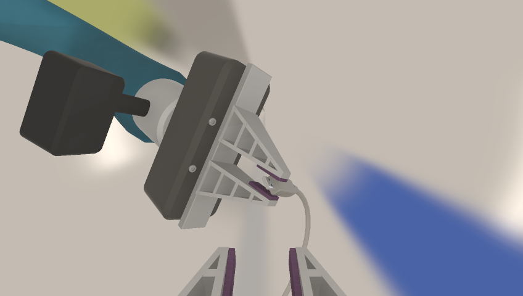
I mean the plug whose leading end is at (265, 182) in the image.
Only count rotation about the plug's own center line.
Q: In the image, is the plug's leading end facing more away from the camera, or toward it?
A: Toward
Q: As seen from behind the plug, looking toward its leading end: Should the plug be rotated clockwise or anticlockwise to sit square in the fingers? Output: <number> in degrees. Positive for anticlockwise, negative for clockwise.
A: -31
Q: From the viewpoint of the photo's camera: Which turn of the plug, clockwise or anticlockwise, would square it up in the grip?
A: Anticlockwise
